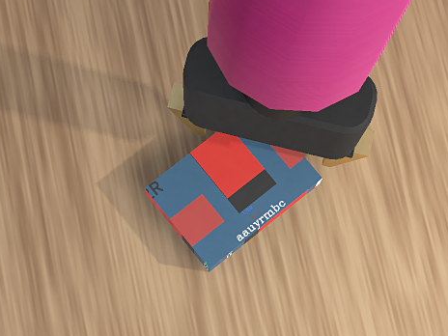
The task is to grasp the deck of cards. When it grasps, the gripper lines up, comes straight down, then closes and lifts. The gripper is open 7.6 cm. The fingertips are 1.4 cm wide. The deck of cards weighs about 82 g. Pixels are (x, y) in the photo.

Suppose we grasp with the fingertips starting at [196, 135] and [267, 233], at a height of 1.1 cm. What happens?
It's held firmly, and lifts cleanly.
